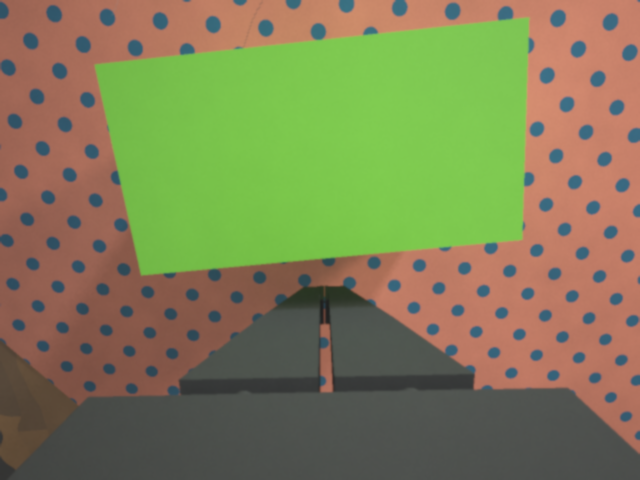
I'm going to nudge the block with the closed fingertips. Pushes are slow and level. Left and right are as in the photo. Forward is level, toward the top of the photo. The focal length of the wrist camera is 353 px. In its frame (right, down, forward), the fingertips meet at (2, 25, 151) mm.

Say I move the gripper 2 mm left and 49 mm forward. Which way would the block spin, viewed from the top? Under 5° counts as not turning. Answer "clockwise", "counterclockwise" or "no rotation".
no rotation

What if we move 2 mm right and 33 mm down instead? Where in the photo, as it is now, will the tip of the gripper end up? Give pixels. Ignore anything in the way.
(327, 272)
